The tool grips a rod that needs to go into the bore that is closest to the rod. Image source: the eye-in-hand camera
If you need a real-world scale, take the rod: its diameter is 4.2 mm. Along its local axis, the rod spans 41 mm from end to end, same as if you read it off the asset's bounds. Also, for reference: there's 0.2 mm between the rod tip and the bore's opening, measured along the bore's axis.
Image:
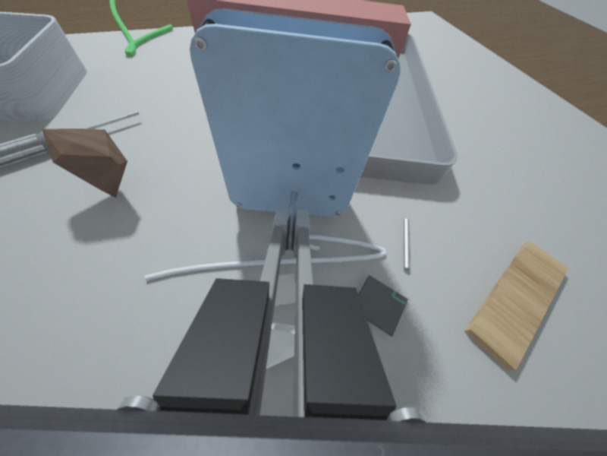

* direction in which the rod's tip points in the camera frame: [0.04, -0.85, 0.53]
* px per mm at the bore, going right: 1.6
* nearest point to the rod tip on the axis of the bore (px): (294,194)
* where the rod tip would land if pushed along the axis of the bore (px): (294,192)
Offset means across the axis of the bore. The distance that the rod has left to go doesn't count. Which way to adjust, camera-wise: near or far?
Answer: Far.
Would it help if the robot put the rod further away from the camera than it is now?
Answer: Yes
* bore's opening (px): (294,194)
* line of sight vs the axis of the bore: 51 deg
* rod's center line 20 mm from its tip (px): (291,219)
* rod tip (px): (294,192)
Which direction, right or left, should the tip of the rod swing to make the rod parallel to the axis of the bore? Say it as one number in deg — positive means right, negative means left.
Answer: 0
